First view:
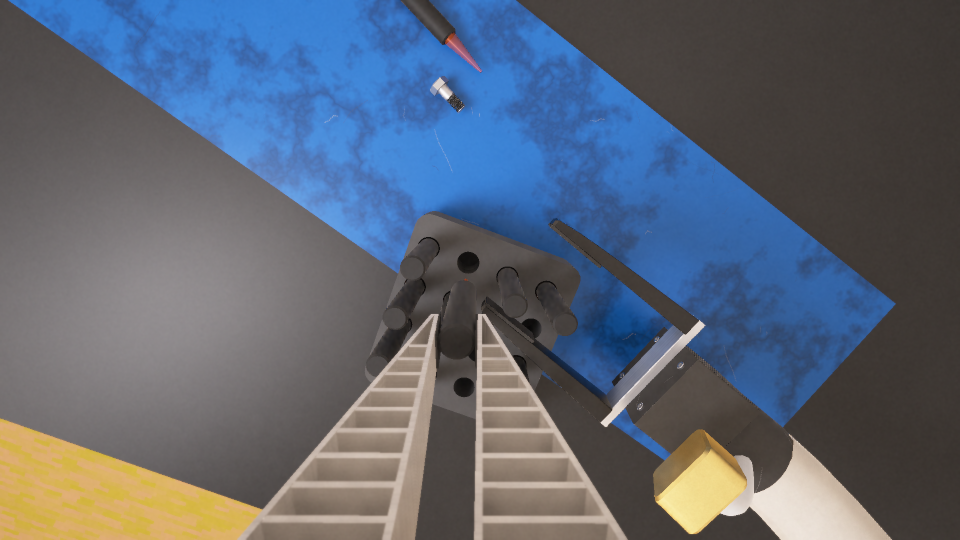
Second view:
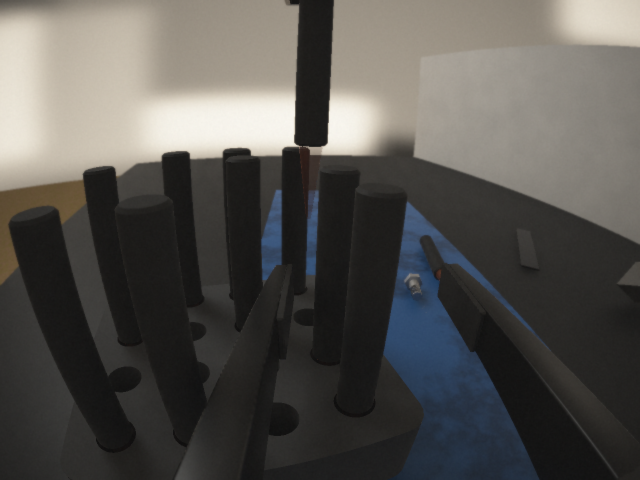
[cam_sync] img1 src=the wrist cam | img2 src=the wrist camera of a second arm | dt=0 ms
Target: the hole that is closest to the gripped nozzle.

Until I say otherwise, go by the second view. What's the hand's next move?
It's lined up and straight, so slide it straight in.
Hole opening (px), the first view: (468, 262)
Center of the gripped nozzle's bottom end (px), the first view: (465, 280)
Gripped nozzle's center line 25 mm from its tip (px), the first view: (464, 290)
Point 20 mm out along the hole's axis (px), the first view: (467, 267)
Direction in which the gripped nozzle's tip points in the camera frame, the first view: [0.00, -0.18, 0.98]
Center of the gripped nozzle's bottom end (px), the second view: (308, 218)
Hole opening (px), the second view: (308, 316)
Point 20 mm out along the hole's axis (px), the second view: (309, 281)
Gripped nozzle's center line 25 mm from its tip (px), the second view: (310, 159)
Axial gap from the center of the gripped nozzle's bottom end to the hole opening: 51 mm
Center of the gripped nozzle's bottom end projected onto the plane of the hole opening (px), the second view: (305, 318)
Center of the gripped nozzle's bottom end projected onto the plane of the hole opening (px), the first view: (468, 265)
